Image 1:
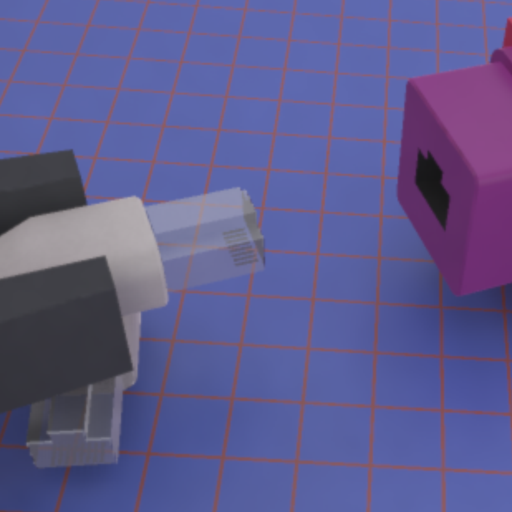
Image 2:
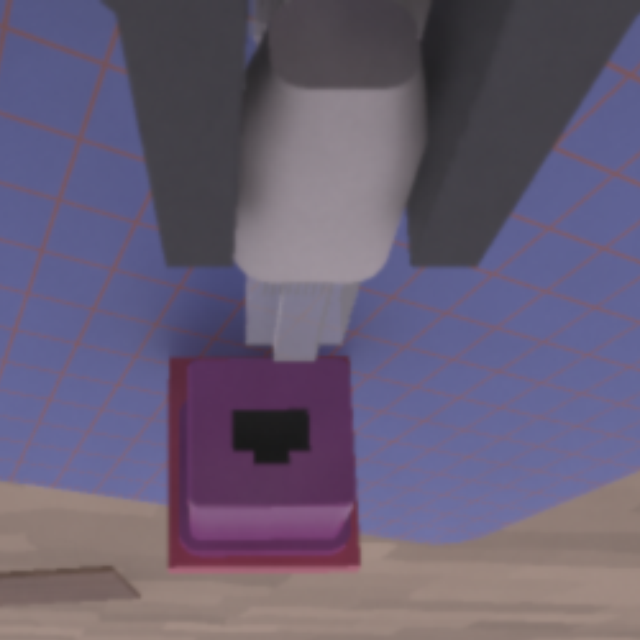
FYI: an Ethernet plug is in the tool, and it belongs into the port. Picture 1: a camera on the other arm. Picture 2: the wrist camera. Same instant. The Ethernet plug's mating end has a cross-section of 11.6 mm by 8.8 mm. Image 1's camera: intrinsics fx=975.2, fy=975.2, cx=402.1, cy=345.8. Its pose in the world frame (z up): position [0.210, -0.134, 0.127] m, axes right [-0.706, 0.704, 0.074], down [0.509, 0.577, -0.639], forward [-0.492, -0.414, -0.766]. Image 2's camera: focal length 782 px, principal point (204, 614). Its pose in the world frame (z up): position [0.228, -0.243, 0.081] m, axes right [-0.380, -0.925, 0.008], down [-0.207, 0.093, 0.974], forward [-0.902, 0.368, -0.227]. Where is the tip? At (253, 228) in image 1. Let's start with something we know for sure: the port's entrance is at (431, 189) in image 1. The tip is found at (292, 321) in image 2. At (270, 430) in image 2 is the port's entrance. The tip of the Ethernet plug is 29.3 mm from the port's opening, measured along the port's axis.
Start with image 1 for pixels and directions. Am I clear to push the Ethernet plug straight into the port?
Yes. It's lined up and straight, so guide it straight in.
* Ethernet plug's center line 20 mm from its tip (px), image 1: (119, 257)
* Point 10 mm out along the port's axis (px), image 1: (373, 202)
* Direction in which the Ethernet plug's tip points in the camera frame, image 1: [0.92, -0.25, 0.30]
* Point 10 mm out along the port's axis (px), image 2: (276, 399)
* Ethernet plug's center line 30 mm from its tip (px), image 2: (331, 112)
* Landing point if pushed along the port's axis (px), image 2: (272, 430)
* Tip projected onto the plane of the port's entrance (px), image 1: (431, 188)
